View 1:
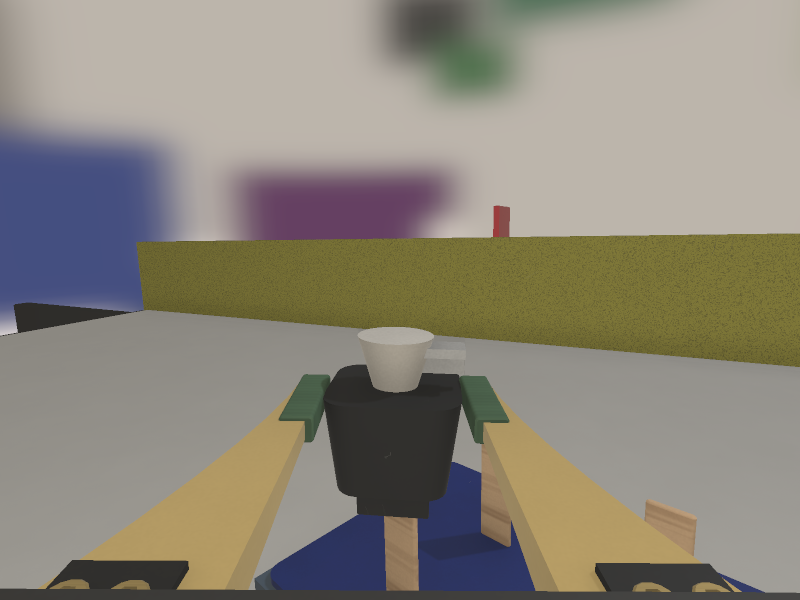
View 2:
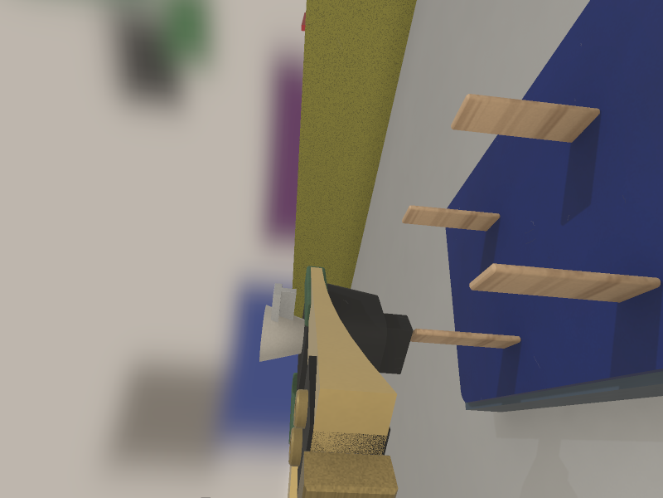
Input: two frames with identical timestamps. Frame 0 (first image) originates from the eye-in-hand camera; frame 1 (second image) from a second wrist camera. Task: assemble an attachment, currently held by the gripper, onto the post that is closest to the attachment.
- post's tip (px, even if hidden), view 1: (400, 507)
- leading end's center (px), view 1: (393, 506)
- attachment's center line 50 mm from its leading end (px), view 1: (395, 365)
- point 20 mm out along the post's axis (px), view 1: (398, 453)
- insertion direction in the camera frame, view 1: [0.02, 0.99, 0.15]
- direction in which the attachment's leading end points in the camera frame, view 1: [-0.01, 0.98, 0.19]
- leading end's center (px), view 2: (404, 344)
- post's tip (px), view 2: (410, 335)
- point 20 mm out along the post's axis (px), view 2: (365, 331)
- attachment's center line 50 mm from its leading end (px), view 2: (287, 335)
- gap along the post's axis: 3.6 mm
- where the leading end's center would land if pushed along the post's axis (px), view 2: (412, 345)
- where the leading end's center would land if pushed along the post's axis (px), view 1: (394, 516)
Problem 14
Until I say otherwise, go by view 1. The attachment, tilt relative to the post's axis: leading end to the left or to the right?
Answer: left
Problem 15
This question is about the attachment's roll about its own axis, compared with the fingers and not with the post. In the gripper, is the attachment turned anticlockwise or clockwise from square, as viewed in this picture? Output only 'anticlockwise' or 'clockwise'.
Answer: clockwise
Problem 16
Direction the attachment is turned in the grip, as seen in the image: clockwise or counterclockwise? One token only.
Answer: clockwise
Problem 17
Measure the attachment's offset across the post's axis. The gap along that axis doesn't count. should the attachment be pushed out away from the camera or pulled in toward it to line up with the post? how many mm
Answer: pushed out away from the camera, 5.0 mm
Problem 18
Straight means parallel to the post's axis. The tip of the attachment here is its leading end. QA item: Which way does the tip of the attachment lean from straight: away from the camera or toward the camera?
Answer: The tip leans 2° away from the camera.
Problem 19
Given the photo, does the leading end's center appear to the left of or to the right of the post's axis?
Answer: left
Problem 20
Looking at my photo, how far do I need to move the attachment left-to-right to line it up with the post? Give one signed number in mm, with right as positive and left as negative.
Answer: +2.1 mm
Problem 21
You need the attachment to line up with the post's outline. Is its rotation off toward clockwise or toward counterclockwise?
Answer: It's off toward counterclockwise.
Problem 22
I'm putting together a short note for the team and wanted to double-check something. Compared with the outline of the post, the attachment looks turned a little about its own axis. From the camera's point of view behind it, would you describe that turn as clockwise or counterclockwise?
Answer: Counterclockwise
